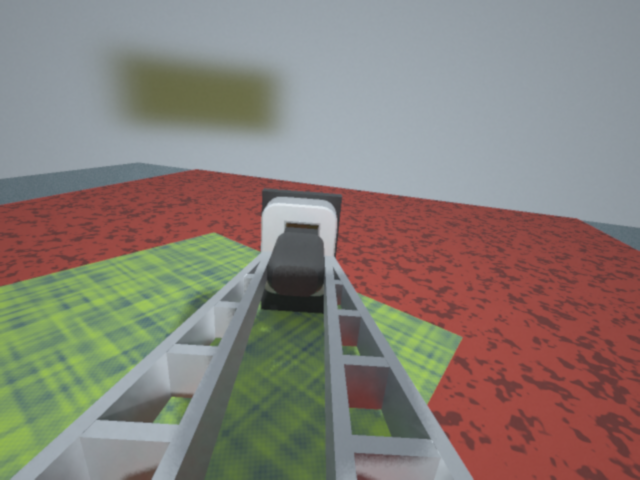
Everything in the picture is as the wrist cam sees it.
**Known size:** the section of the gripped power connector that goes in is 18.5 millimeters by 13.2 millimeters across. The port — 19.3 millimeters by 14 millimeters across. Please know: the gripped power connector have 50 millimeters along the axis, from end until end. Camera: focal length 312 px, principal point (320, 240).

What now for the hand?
It's lined up and straight, so guide it straight in.
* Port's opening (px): (301, 234)
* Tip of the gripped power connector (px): (301, 239)
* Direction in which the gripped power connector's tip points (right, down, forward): [0.00, -0.35, 0.94]
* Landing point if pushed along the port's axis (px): (302, 234)
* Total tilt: 0 deg
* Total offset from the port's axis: 0 mm
